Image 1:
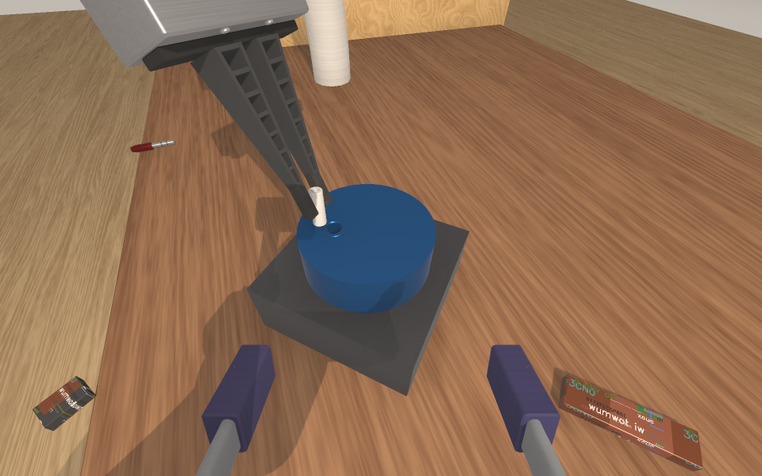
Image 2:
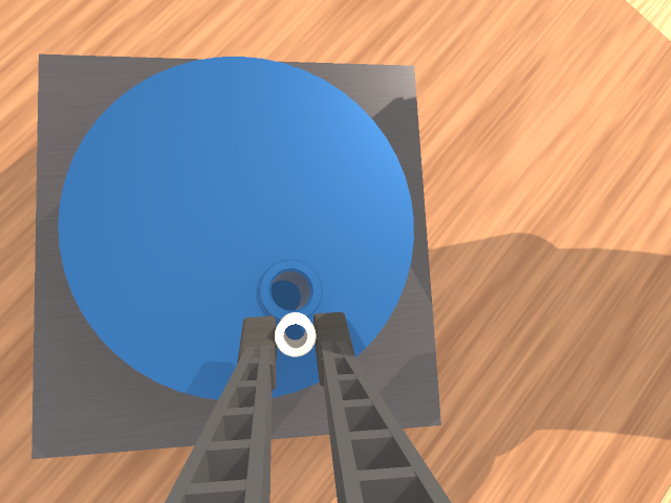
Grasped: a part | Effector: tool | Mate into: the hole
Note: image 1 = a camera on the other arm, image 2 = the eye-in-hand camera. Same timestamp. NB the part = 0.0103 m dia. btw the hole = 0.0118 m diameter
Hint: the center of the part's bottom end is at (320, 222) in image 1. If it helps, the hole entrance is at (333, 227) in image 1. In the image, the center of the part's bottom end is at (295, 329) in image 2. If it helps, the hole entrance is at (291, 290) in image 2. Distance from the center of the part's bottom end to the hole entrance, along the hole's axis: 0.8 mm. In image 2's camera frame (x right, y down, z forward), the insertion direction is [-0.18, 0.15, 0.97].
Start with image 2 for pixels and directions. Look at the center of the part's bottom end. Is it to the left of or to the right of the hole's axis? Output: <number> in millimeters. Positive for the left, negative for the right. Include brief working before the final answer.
Tip at (295, 329), hole at (291, 290)
Gap along the axis ≈ 0.8 mm
Pushed straight in, it lands at (294, 329)
Its miss has a component of 4.2 px to the right
Scale that way ≈ 3.35 px/mm
Offset = 4.2 / 3.35 = 1.3 mm
Answer: -1.3

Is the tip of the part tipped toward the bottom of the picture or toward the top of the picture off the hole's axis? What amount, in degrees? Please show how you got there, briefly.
Tip at (295, 329)
20 mm back along its center line: (295, 334)
If it were straight, that would be at (303, 328)
The difference has a component of 6.0 px toward the bottom of the picture
At about 3.84 px/mm, that's 6.0 / 3.84 = 1.6 mm
Its tail end leans asin(1.6 / 20) = 5° that way, so its tip points toward the top of the picture
Answer: 5° up

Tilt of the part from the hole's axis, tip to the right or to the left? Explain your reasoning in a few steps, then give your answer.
Tip at (295, 329)
20 mm back along its center line: (295, 334)
If it were straight, that would be at (303, 328)
The difference has a component of 7.7 px to the left
At about 3.8 px/mm, that's 7.7 / 3.8 = 2.0 mm
Its tail end leans asin(2.0 / 20) = 6° that way, so its tip points to the right
Answer: right

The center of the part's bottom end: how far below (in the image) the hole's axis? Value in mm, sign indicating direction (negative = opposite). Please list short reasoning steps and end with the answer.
Tip at (295, 329), hole at (291, 290)
Gap along the axis ≈ 0.8 mm
Pushed straight in, it lands at (294, 329)
Its miss has a component of 39.3 px toward the bottom of the picture
Scale that way ≈ 3.37 px/mm
Offset = 39.3 / 3.37 = 11.7 mm
Answer: 11.7

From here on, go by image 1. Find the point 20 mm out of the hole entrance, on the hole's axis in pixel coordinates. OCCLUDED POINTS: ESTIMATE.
(331, 207)

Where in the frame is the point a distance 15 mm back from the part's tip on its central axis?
(317, 206)

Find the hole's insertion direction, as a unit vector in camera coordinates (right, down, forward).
[-0.02, 0.68, 0.74]

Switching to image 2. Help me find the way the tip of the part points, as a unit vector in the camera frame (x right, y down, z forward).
[-0.07, 0.07, 0.99]

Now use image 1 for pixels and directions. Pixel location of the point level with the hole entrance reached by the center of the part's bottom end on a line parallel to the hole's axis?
(320, 223)

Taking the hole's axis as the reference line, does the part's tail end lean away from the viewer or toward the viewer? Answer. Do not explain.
away

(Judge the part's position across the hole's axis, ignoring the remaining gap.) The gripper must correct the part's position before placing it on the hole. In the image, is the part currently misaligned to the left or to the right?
To the left

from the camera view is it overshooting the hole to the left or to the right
to the left
